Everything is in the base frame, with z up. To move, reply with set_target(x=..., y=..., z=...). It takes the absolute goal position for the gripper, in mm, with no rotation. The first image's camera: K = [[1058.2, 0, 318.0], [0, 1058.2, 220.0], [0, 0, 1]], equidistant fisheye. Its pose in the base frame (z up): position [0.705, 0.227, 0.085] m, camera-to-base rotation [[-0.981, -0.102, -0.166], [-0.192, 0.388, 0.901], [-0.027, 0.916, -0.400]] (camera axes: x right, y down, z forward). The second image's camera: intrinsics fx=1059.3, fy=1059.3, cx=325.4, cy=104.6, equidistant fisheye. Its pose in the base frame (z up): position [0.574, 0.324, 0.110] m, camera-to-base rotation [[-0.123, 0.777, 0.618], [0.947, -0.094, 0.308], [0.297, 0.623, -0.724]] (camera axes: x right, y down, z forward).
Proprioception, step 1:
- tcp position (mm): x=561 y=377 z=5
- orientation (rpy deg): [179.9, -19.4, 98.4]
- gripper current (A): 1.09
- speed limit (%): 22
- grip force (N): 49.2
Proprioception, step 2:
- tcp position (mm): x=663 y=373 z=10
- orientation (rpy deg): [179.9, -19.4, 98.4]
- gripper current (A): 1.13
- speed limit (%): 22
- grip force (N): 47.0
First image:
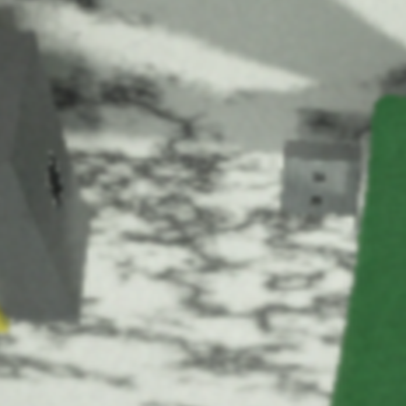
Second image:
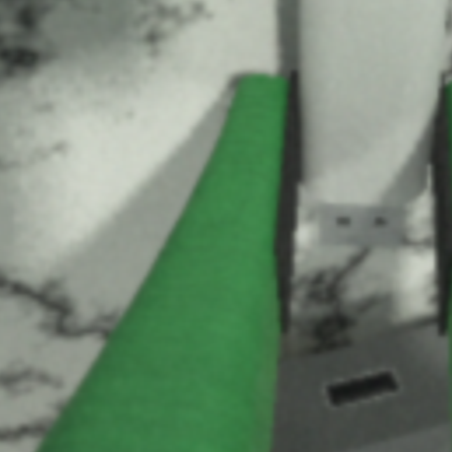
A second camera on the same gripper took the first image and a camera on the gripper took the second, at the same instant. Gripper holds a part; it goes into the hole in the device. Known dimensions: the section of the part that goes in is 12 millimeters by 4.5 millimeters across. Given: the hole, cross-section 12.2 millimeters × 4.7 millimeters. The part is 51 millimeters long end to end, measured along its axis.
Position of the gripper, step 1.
x=561 y=377 z=5
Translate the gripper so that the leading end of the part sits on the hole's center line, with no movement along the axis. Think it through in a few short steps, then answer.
Now at x=663 y=373 z=10
Move by x=0 y=1 z=3
x: 663 + 0 = 663
y: 373 + 1 = 374
z: 10 + 3 = 13
So: set_target(x=663, y=374, z=13)
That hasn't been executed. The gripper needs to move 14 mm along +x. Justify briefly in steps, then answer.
Now at x=663 y=373 z=10
Move by x=14 y=0 z=0
x: 663 + 14 = 677
y: 373 + 0 = 373
z: 10 + 0 = 10
So: set_target(x=677, y=373, z=10)
